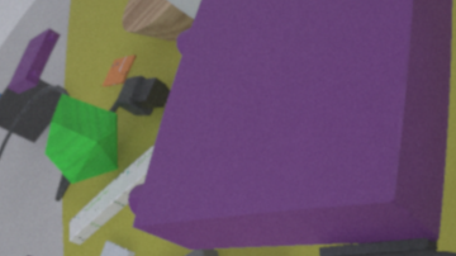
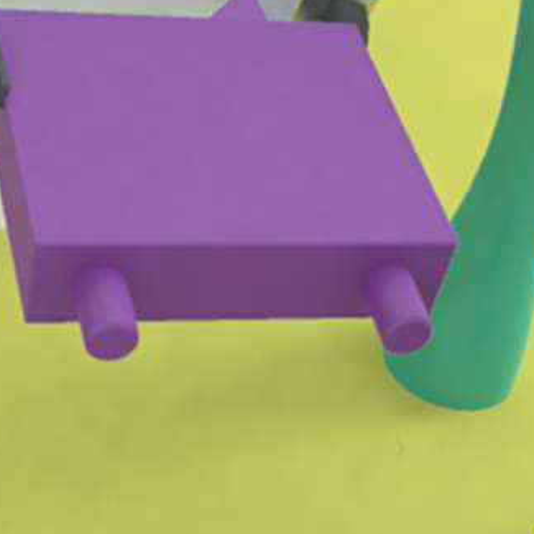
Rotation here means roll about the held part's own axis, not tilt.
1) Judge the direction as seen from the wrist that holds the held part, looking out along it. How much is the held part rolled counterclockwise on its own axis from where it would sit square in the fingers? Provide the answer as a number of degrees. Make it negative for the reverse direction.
-14
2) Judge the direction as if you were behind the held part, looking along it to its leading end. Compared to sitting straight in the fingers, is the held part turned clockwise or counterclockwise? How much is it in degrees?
14 deg clockwise
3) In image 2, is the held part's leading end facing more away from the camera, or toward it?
toward
